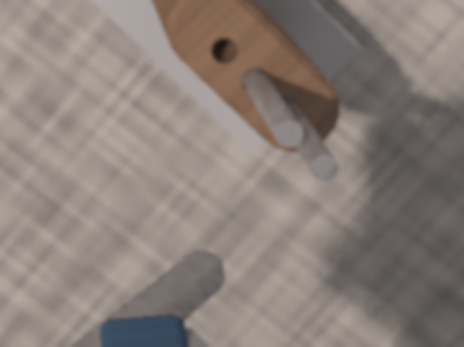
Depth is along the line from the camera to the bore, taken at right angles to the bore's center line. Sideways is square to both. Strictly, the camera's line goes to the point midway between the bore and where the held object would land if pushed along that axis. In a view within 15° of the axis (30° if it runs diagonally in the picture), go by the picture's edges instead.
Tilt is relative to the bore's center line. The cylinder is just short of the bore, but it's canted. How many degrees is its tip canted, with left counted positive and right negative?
-27°
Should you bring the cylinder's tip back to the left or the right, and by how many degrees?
The left, 27°
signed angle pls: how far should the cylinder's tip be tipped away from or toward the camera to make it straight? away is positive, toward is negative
-22°
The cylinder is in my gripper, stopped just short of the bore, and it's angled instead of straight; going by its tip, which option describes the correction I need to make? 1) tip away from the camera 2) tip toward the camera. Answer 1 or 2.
2
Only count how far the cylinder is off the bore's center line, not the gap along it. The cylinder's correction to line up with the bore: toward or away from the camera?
Away
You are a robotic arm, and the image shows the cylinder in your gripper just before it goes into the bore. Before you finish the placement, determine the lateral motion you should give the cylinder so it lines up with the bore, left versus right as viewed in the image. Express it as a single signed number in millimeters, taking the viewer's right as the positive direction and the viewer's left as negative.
+14.6 mm
